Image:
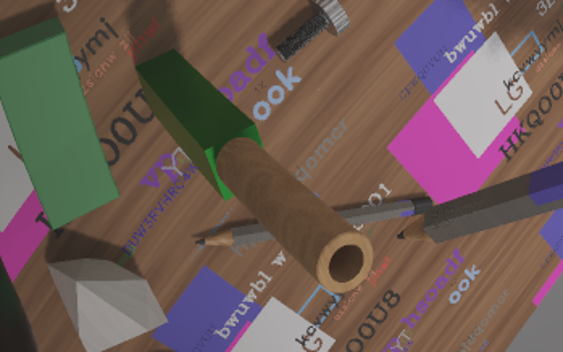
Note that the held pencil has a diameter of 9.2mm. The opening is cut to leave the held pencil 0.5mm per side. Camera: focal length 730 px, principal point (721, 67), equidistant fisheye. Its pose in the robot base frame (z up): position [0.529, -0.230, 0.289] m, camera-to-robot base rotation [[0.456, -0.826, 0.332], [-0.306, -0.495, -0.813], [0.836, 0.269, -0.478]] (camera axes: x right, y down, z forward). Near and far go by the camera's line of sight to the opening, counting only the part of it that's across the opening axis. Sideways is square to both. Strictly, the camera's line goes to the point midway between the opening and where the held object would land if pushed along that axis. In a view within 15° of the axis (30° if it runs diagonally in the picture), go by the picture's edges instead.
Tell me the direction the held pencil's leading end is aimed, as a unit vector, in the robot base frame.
[-0.48, -0.29, -0.83]

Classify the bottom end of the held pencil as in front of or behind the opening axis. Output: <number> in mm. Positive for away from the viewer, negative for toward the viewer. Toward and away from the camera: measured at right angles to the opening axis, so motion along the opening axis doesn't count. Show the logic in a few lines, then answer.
Leading end at (398, 236), opening at (346, 263)
Gap along the axis ≈ 5.2 mm
Pushed straight in, it lands at (386, 227)
Its miss has a component of 10.2 px away from the viewer
Scale that way ≈ 3.06 px/mm
Offset = 10.2 / 3.06 = 3.3 mm
So: 3.3

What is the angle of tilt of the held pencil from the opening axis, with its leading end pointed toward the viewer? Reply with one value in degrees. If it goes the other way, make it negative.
-24

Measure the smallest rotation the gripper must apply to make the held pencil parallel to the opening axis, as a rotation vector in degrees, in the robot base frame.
[18, -29, 0]

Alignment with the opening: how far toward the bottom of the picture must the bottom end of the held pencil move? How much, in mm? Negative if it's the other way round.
13.1

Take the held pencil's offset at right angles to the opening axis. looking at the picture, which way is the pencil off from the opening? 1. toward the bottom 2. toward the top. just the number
2

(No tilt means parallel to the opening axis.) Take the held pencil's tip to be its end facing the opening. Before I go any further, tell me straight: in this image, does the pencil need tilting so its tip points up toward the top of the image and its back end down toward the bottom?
Yes

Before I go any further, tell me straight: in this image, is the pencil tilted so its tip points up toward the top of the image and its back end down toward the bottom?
No

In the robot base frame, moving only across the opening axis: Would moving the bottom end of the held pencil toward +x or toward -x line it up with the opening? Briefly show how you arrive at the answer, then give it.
Move toward the bottom of the picture ≈ 13.1 mm, along [-0.98, 0.17, 0.00]
Move away from the viewer ≈ -3.3 mm, along [-0.17, -0.98, 0.00]
x: 13.1 × -0.98 + -3.3 × -0.17 = -12.3 mm
So: -x
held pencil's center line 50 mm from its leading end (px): (535, 194)
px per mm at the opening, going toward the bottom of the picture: 4.1
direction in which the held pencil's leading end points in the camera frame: [-0.82, 0.32, 0.47]
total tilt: 34 degrees
